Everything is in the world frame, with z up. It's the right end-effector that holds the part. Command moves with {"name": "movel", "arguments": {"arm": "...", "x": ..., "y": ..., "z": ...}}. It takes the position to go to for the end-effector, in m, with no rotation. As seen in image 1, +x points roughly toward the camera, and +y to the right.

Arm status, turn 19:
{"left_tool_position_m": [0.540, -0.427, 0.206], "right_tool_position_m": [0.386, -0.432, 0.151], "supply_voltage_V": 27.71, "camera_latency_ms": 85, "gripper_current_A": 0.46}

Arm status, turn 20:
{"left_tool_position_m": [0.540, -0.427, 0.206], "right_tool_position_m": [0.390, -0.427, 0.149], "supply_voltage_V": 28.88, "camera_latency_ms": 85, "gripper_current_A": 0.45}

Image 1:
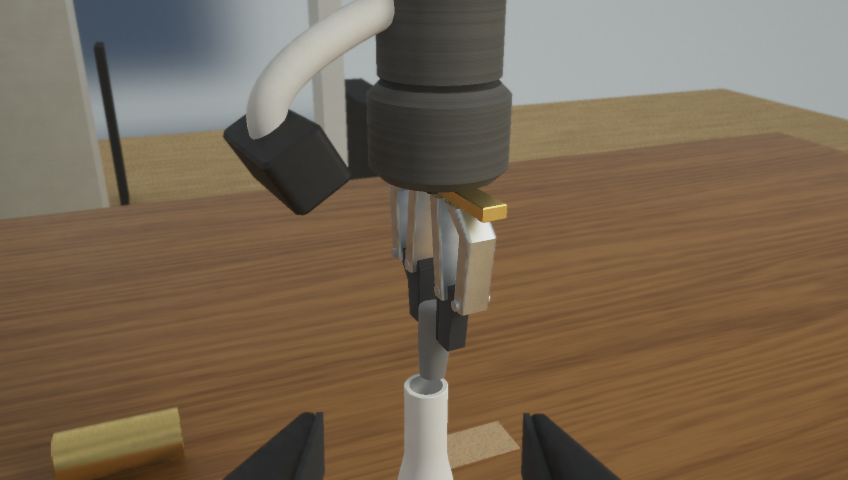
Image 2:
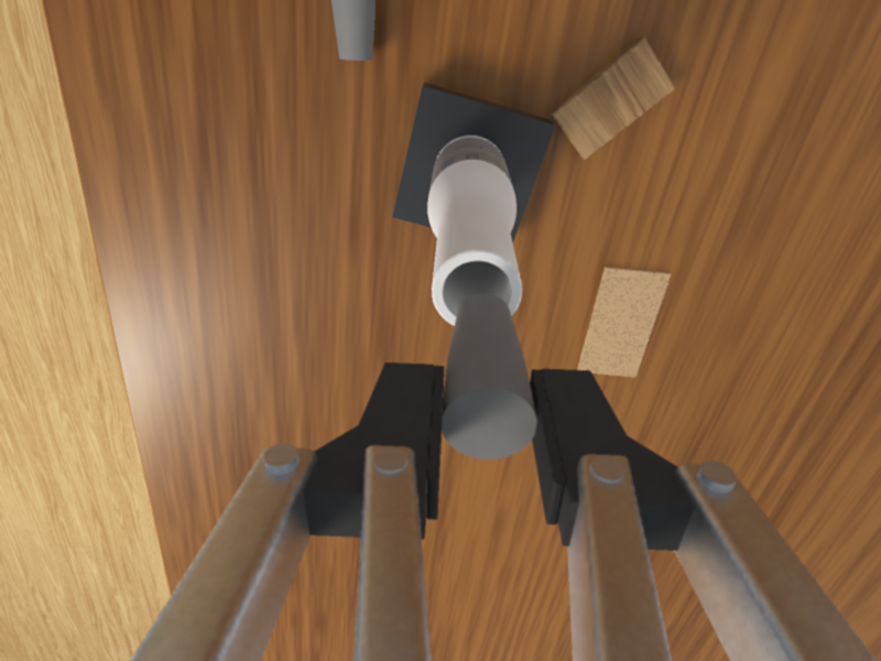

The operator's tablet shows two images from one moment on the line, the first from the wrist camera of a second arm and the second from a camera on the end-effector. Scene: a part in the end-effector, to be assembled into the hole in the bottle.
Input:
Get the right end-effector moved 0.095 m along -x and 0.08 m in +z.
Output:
{"name": "movel", "arguments": {"arm": "right", "x": 0.295, "y": -0.427, "z": 0.229}}
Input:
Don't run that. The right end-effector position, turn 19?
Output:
[0.386, -0.432, 0.151]
